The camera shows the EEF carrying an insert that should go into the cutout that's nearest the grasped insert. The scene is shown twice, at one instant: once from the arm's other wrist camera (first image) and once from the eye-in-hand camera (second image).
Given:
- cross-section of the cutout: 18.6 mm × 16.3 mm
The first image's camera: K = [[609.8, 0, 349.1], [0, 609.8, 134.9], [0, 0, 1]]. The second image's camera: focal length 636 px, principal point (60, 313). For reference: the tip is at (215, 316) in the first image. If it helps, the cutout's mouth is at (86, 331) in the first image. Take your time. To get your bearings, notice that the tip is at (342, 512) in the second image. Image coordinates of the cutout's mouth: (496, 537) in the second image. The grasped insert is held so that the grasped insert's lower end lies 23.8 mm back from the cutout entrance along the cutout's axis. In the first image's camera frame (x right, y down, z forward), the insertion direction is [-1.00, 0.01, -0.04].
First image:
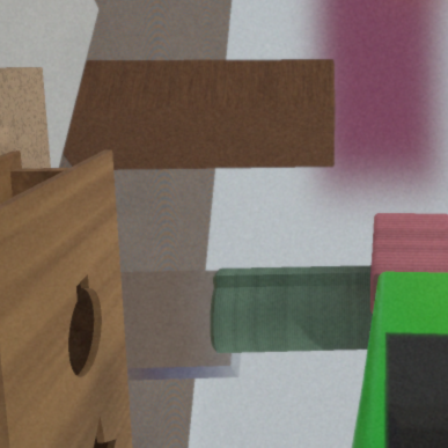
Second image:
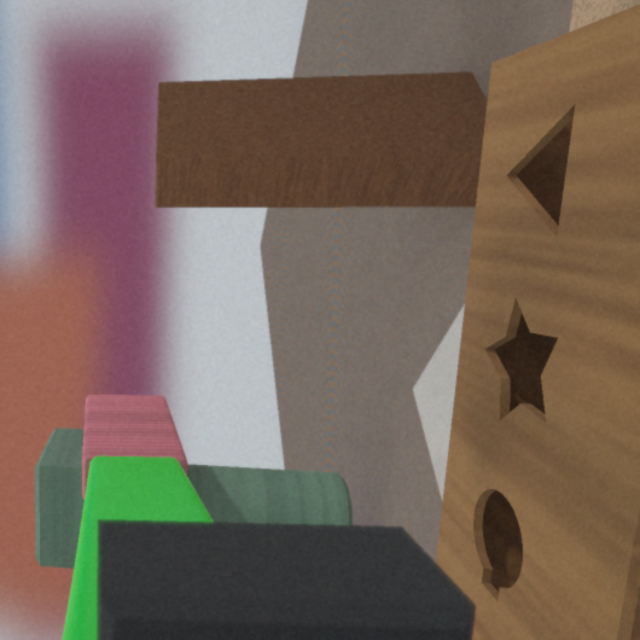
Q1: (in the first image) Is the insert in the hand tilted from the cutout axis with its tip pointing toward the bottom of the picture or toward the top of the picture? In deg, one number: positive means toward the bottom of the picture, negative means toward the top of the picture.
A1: 0.0
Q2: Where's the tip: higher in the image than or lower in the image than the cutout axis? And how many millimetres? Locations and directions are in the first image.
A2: 2.4 mm higher
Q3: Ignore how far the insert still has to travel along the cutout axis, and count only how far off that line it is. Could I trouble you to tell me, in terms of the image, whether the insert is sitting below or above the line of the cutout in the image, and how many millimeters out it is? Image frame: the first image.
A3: Above, 2.4 mm
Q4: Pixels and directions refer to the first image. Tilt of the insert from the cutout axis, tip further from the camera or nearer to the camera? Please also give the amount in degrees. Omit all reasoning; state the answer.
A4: 0.0 degrees
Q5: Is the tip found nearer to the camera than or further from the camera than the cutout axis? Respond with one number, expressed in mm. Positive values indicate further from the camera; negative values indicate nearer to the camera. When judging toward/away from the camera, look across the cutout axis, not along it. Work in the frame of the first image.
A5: 5.0
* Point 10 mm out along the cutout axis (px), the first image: (138, 330)
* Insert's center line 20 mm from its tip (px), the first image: (314, 313)
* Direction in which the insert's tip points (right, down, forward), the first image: [-1.00, 0.01, -0.04]
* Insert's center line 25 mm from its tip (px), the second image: (206, 503)
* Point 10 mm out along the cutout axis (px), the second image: (434, 533)
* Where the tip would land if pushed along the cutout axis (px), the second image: (480, 521)
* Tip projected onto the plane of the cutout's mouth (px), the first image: (96, 318)
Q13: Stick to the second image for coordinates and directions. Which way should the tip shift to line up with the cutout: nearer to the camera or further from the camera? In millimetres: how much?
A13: 4.9 mm nearer
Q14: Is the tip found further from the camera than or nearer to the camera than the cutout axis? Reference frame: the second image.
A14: Further
